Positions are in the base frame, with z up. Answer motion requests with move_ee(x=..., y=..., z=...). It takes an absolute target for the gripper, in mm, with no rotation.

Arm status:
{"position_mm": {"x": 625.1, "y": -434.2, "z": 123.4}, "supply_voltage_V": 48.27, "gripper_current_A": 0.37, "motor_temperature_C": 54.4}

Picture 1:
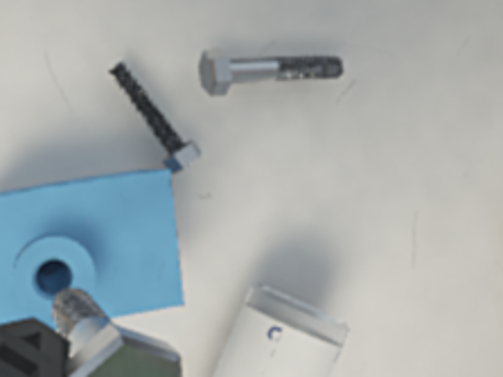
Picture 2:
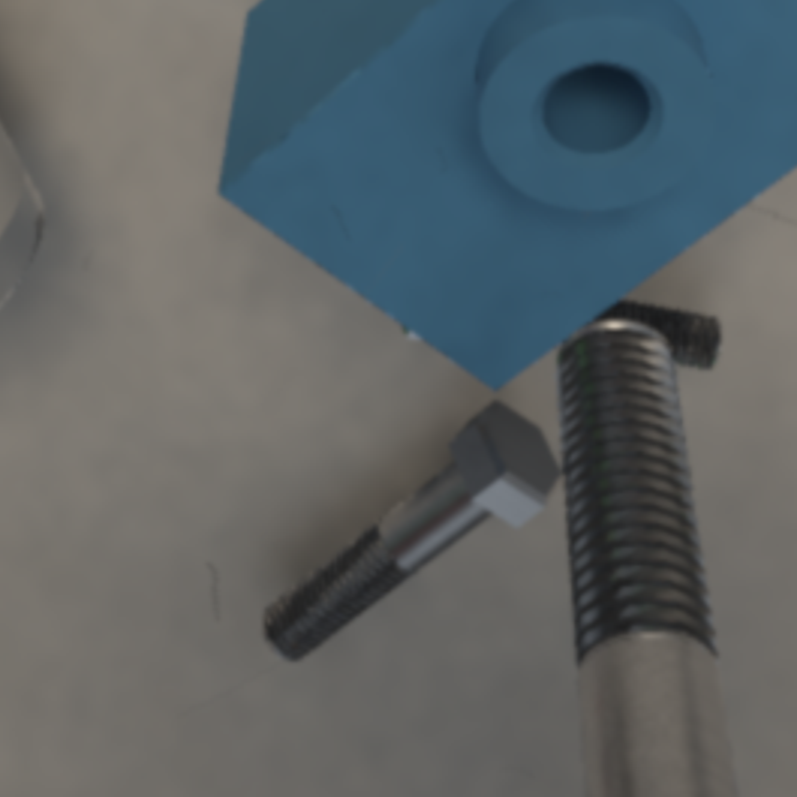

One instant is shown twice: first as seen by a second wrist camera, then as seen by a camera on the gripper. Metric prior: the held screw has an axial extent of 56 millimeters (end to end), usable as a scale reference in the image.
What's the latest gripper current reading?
0.37 A
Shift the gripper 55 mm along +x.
move_ee(x=680.1, y=-434.2, z=123.4)
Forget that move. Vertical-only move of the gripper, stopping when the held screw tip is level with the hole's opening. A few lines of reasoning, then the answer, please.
Now at {"x": 625.1, "y": -434.2, "z": 123.4}
Move by {"x": 0.0, "y": 0.0, "z": -33.7}
x: 625.1 + 0.0 = 625.1
y: -434.2 + 0.0 = -434.2
z: 123.4 - 33.7 = 89.7
So: move_ee(x=625.1, y=-434.2, z=89.7)
